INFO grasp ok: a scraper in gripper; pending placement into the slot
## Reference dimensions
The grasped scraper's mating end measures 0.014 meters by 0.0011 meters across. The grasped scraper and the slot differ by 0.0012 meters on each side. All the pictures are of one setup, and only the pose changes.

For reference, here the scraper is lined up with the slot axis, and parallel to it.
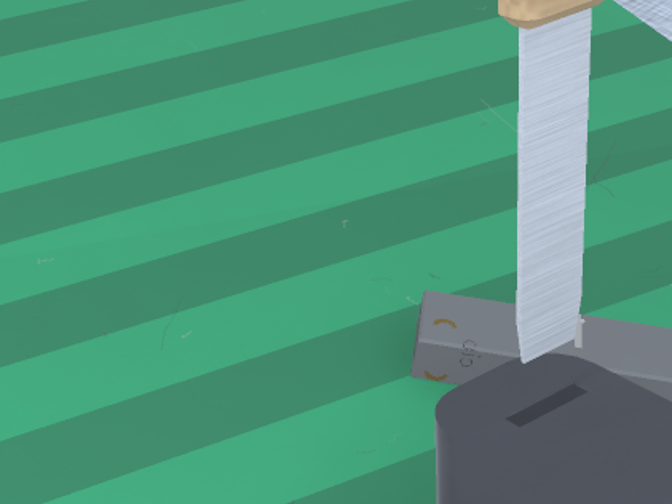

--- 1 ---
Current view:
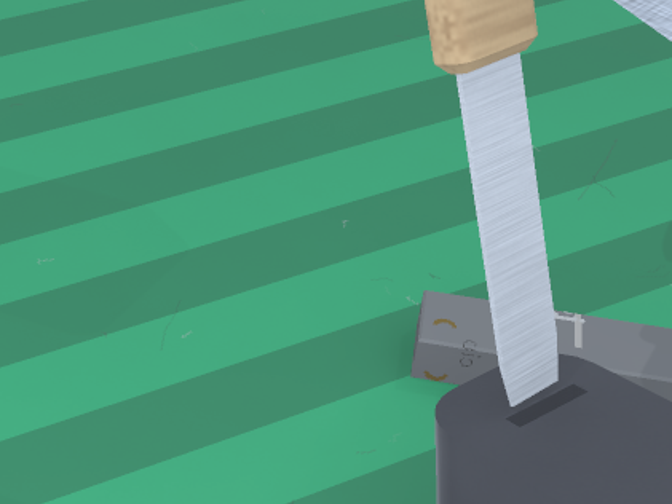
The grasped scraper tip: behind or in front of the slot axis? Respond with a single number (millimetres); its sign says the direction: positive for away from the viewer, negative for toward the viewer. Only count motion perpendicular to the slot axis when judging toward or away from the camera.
0.1
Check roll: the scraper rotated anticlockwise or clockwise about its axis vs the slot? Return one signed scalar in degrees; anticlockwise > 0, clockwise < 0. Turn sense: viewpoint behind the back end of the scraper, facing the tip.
6
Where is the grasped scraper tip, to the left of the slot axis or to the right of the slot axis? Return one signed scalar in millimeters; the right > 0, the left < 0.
-2.2

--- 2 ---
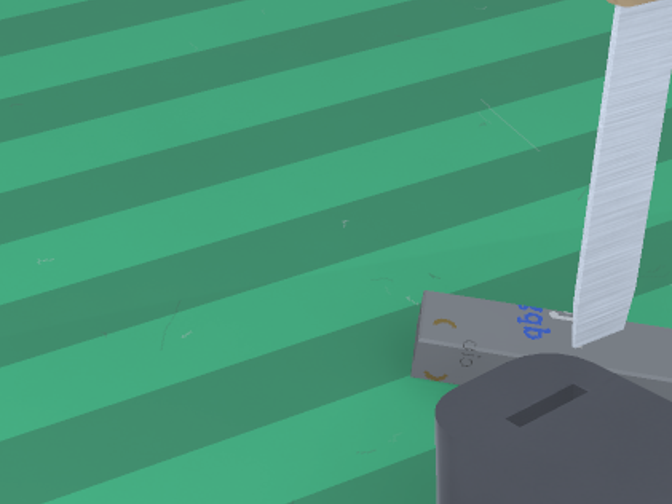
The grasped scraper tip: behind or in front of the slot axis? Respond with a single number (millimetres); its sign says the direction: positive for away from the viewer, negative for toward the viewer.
4.1
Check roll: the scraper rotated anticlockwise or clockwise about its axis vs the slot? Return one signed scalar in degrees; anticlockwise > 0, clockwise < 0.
0
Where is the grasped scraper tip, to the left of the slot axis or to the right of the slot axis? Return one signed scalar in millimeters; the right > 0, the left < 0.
8.1

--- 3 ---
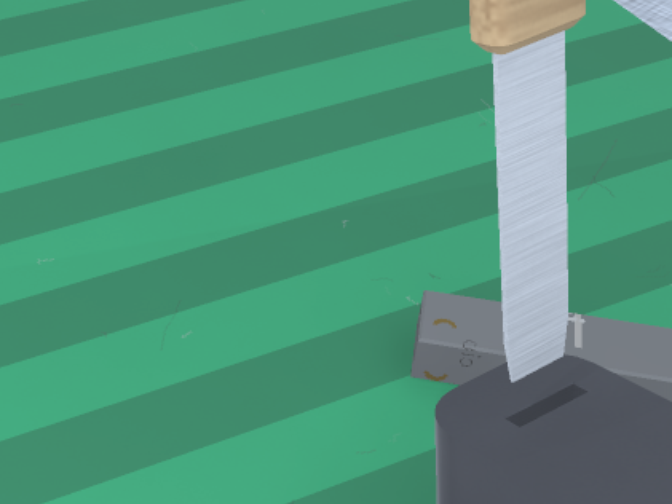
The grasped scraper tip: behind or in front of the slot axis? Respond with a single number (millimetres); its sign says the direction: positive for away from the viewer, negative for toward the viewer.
-0.4
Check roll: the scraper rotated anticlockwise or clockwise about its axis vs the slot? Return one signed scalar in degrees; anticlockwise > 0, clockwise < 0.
0
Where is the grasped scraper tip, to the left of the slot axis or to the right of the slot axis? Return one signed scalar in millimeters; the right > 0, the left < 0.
-1.8

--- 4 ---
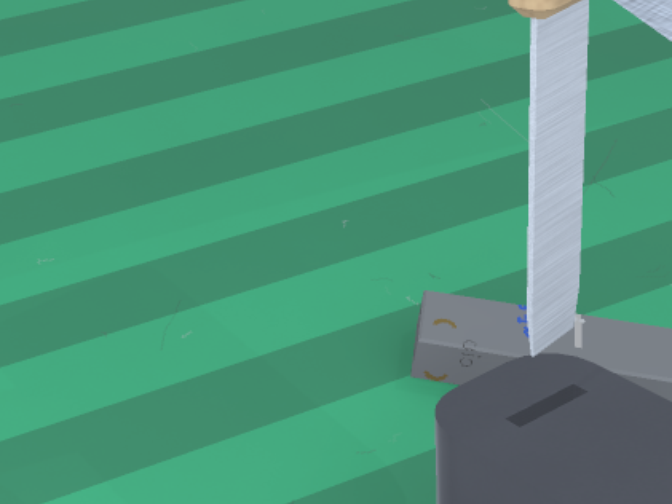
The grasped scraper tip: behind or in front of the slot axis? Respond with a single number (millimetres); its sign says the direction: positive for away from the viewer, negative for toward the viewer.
0.7
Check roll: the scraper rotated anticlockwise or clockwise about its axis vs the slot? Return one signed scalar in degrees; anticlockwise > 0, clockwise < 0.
11
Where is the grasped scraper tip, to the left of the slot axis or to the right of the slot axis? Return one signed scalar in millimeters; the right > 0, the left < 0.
0.6

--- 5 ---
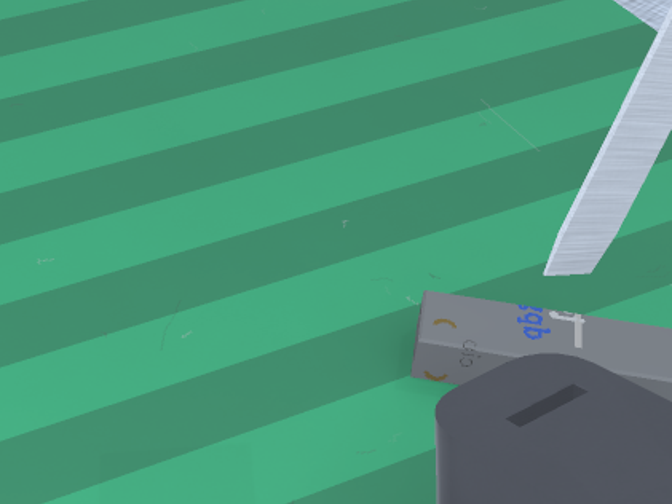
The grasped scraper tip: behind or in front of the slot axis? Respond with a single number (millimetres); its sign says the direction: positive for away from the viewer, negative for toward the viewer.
6.6
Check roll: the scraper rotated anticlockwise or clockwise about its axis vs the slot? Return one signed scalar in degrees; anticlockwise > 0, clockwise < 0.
-1
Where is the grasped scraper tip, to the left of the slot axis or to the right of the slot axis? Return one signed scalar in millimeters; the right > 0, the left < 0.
2.7

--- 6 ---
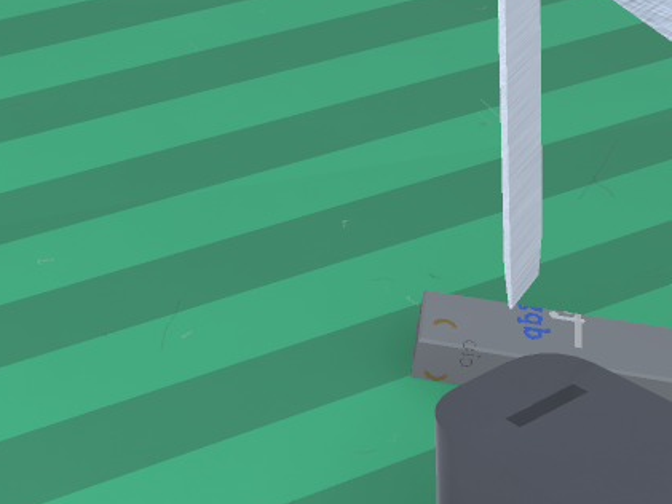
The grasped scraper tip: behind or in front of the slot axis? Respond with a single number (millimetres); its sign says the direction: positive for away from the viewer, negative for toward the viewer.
0.2
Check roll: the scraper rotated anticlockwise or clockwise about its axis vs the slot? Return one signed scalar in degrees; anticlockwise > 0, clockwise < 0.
24
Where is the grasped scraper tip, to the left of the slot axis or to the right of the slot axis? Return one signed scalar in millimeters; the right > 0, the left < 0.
-4.1
